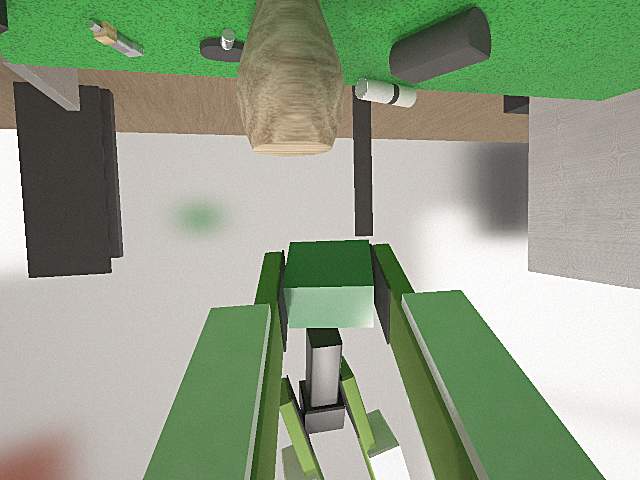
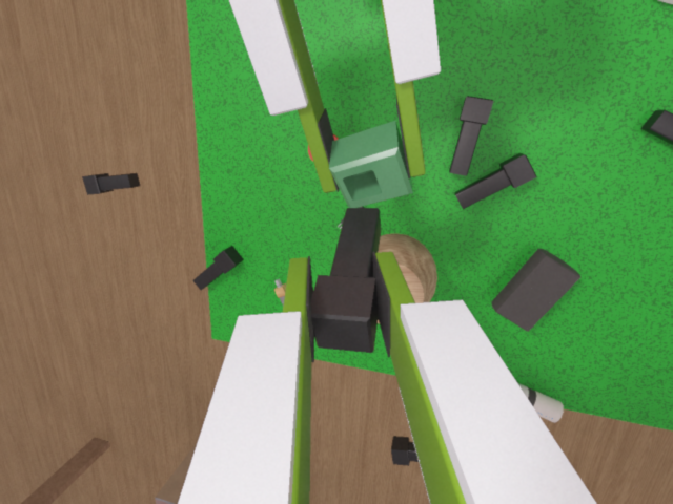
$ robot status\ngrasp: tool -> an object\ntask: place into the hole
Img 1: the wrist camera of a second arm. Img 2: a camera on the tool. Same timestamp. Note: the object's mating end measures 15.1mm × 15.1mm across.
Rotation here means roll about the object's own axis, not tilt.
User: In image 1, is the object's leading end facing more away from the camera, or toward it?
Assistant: Toward
